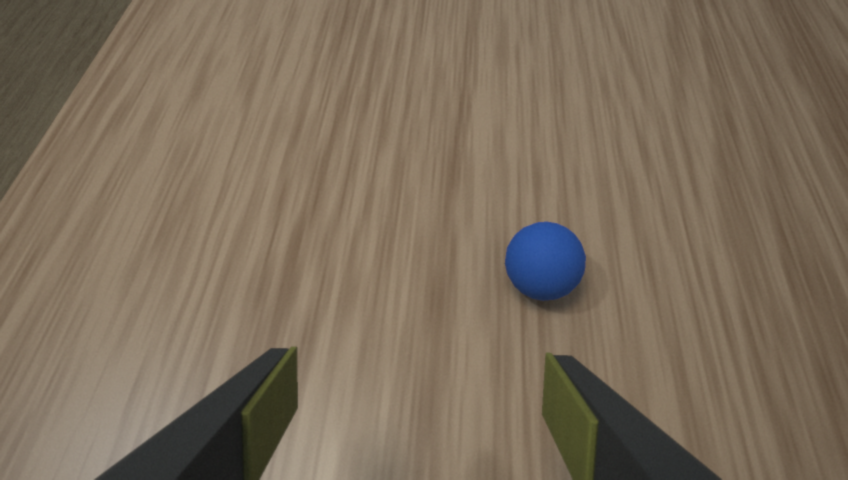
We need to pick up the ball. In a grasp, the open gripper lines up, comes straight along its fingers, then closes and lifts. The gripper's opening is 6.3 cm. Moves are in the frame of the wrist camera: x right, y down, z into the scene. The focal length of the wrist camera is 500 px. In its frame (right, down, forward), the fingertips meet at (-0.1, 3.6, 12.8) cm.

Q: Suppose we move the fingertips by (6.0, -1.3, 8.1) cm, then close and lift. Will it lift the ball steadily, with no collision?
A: No

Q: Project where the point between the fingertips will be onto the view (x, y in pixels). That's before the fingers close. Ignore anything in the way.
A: (564, 295)

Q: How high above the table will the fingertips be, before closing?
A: 2.8 cm

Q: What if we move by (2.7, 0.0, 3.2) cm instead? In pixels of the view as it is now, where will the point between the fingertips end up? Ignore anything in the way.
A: (505, 352)

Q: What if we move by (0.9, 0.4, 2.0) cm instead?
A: (450, 374)
